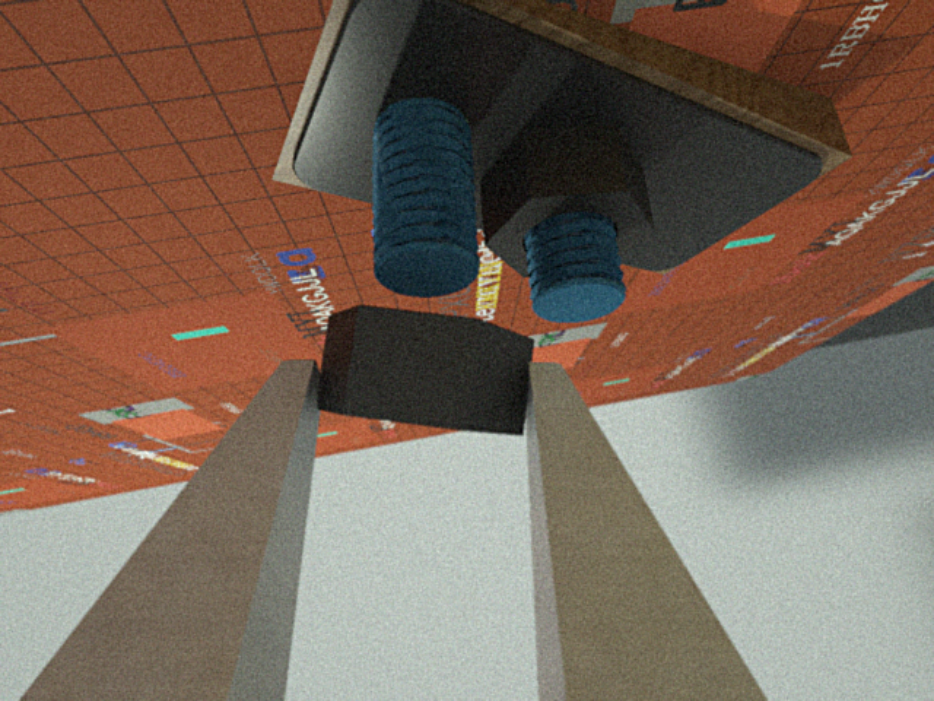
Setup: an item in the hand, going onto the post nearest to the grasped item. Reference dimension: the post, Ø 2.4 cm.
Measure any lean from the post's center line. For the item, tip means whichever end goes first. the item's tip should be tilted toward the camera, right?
no
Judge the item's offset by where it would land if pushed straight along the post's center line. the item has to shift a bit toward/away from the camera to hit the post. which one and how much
toward, 1 mm
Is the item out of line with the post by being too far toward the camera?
No
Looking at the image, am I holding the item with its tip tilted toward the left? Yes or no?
No
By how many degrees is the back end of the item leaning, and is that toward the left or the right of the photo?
10°, toward the left.
